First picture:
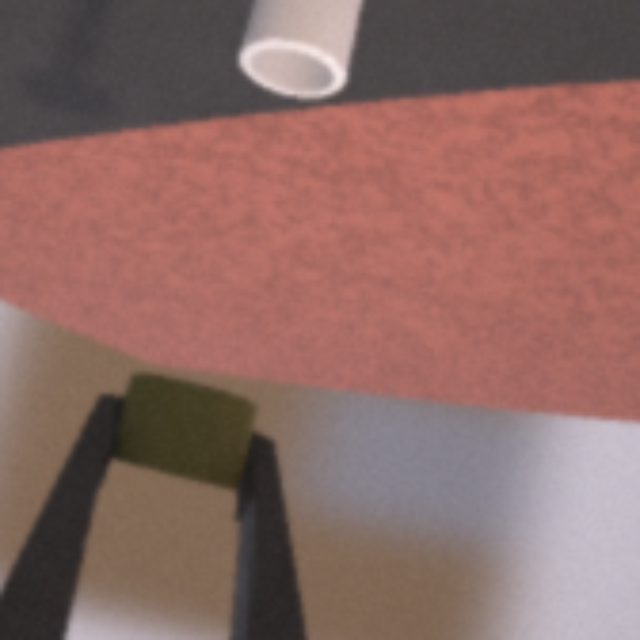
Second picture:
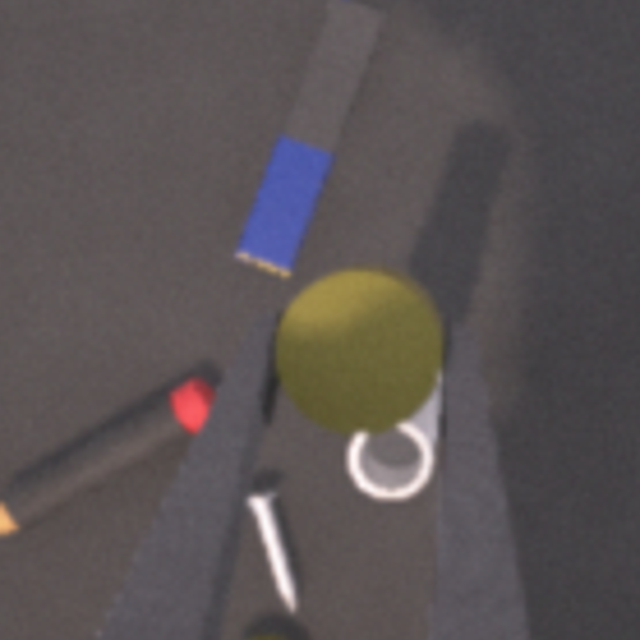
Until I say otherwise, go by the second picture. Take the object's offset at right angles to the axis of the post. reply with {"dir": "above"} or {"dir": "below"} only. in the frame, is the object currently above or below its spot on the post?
{"dir": "above"}
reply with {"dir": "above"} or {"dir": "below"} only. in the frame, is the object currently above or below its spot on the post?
{"dir": "above"}
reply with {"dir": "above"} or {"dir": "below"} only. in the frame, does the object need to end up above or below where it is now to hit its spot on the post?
{"dir": "below"}
